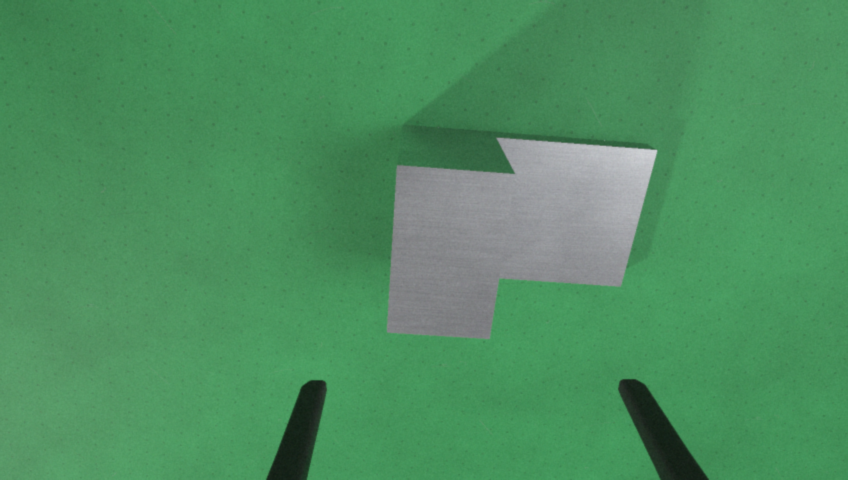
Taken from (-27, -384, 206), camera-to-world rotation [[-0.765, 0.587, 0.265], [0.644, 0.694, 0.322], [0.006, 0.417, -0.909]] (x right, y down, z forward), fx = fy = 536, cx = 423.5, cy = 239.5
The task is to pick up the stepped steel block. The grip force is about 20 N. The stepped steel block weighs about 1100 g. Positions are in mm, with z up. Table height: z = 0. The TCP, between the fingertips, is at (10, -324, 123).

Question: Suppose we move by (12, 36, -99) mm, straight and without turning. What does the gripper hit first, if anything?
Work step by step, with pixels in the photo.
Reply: Path of the gripper's tip: (472, 386) to (483, 289)
Height above the table: 123 mm to 24 mm
After 75 mm, a finger hits the stepped steel block at (395, 309).
Answer: The stepped steel block
